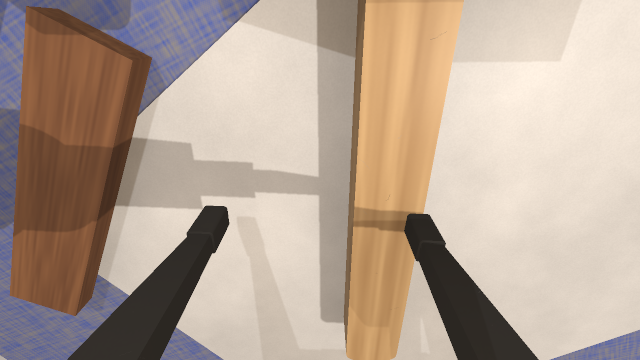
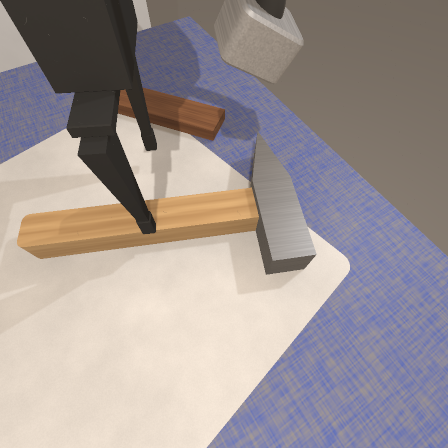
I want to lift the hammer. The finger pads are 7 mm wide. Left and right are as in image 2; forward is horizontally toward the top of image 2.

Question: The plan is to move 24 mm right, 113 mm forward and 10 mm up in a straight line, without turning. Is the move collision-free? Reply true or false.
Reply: true
